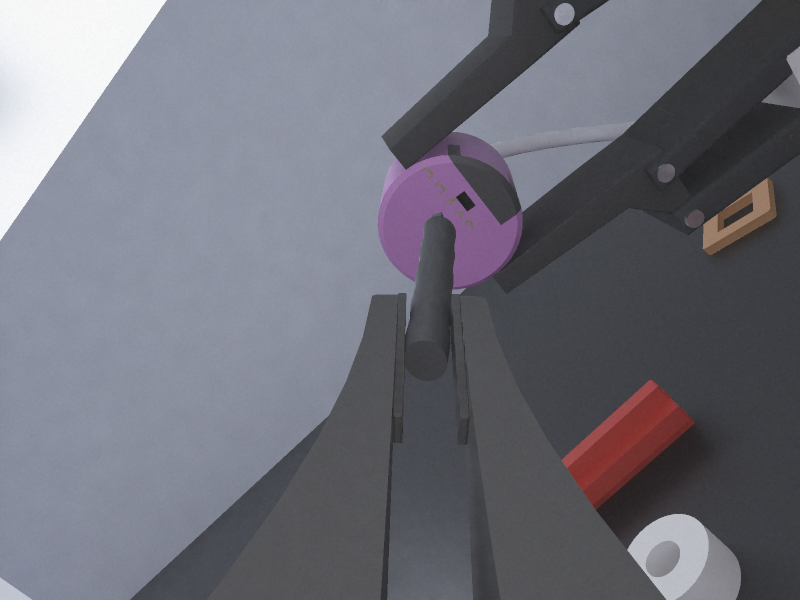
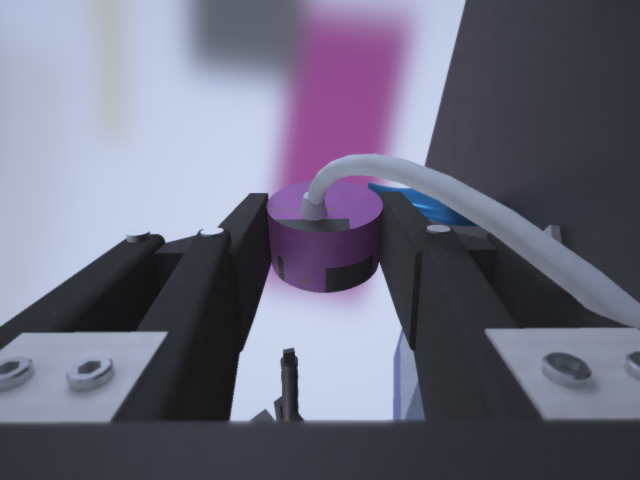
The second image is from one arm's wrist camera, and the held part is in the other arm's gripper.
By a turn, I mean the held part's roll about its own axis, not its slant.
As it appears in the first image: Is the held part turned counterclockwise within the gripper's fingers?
yes
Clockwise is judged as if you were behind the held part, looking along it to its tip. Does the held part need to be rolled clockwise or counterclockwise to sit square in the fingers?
clockwise
